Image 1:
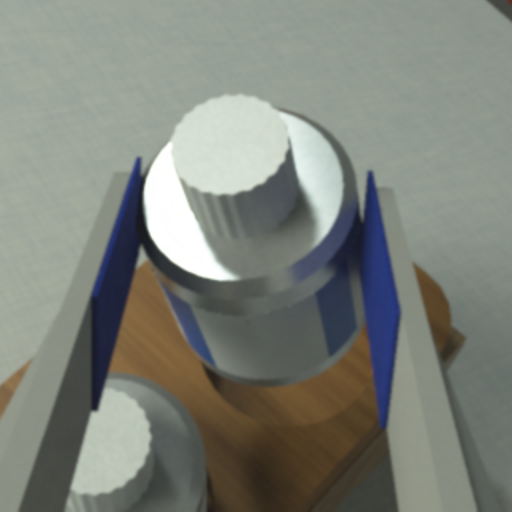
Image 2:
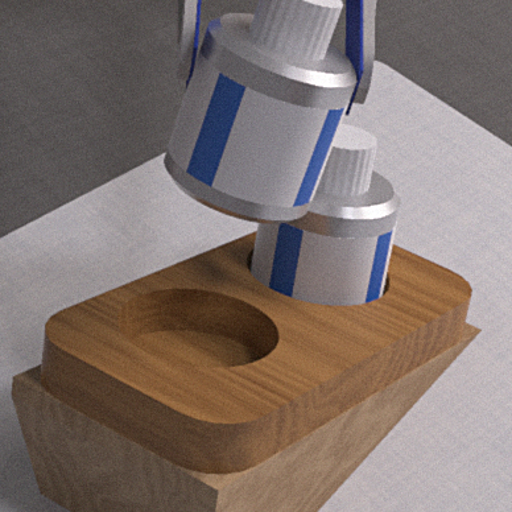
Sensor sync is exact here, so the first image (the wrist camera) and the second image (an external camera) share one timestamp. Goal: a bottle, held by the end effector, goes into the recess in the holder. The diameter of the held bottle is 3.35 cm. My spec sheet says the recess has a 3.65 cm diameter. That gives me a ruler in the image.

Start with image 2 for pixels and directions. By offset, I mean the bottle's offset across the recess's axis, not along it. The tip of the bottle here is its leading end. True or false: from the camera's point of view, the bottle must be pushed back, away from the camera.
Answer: False
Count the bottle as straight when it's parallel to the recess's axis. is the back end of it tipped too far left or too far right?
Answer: right
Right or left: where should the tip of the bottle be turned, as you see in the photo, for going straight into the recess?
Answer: right
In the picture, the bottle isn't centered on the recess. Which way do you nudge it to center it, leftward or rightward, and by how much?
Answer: Leftward, 3.3 mm
